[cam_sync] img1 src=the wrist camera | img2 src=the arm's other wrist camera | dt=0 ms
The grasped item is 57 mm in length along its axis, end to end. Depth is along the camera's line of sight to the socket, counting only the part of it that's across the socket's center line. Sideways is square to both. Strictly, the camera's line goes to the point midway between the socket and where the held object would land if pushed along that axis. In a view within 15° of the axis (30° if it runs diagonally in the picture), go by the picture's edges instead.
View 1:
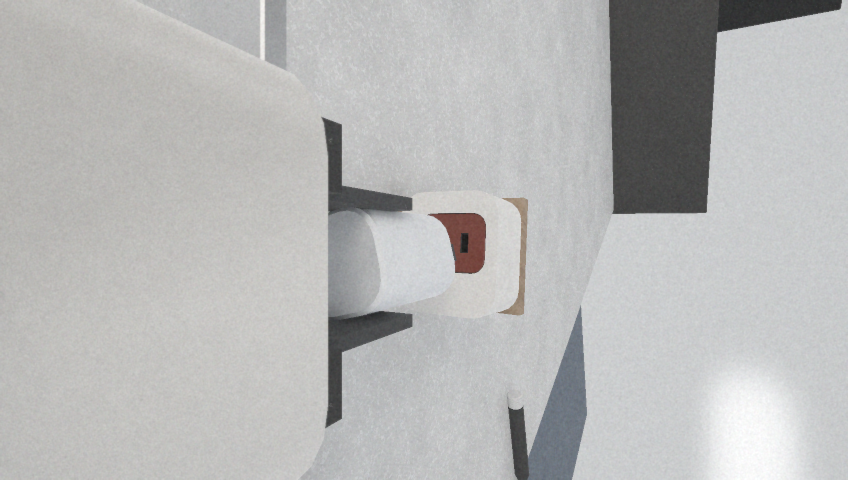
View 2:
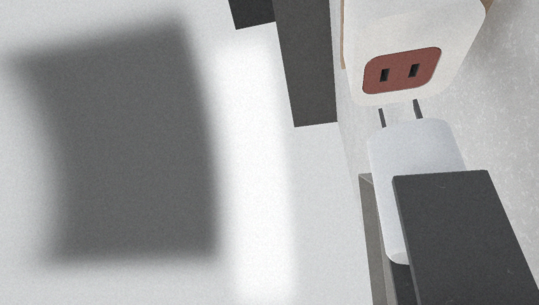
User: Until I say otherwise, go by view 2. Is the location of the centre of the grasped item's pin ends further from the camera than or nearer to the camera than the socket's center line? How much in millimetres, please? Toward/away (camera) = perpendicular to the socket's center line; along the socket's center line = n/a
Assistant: 8 mm nearer
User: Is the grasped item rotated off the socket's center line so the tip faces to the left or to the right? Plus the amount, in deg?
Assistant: 1° right
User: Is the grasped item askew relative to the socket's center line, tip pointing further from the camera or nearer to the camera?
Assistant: further
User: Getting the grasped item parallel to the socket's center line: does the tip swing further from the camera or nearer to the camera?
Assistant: nearer
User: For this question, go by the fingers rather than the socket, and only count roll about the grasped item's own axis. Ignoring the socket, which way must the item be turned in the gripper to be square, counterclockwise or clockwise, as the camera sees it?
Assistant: It must be turned clockwise in the gripper.
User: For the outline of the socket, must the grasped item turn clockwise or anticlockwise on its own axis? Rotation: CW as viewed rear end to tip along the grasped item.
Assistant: clockwise
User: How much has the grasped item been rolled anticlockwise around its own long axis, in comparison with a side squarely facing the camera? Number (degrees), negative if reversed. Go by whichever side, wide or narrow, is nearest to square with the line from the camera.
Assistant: -3
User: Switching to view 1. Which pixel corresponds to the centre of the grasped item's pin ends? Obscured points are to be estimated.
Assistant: (438, 256)
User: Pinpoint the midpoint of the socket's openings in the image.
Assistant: (450, 242)
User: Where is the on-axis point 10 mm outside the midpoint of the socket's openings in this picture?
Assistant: (439, 241)
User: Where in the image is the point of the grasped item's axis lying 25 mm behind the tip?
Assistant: (403, 259)
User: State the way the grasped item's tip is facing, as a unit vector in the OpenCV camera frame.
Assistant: [0.48, 0.00, 0.88]
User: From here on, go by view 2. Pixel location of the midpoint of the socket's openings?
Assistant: (399, 73)
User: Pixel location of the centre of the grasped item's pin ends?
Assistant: (397, 108)
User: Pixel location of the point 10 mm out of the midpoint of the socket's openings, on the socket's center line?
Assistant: (404, 89)
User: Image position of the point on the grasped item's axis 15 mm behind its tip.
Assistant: (405, 138)
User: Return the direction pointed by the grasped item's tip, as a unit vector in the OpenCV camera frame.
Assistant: [0.04, -0.86, 0.51]
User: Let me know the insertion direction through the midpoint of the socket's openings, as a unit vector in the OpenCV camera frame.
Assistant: [0.00, -0.88, 0.48]
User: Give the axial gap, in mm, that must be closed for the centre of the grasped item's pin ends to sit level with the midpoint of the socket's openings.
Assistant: 24 mm
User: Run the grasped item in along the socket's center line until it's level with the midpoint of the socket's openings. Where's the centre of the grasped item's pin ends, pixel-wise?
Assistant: (385, 65)
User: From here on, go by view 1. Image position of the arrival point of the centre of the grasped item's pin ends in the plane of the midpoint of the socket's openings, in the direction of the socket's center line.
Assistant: (464, 257)
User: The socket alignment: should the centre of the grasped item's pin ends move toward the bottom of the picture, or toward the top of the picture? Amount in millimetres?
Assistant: 6 mm up
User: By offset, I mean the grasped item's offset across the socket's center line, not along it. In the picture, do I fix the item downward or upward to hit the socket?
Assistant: Fix it upward in the picture.
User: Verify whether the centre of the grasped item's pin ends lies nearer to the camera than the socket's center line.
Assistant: yes
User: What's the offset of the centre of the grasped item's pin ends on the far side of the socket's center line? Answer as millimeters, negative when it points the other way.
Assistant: -7
